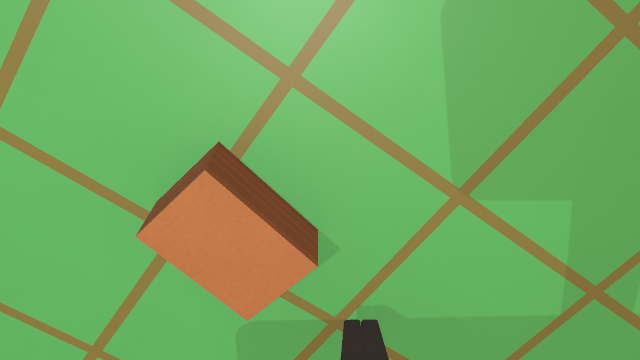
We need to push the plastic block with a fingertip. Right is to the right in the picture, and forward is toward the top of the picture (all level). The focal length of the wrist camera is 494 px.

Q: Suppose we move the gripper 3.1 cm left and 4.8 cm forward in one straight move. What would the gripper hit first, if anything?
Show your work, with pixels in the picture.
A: Path of the gripper's tip: (360, 344) to (218, 170)
Height above the table: 1.0 cm to 1.0 cm
After 1.9 cm, a finger hits the plastic block at (298, 280).
Answer: The plastic block
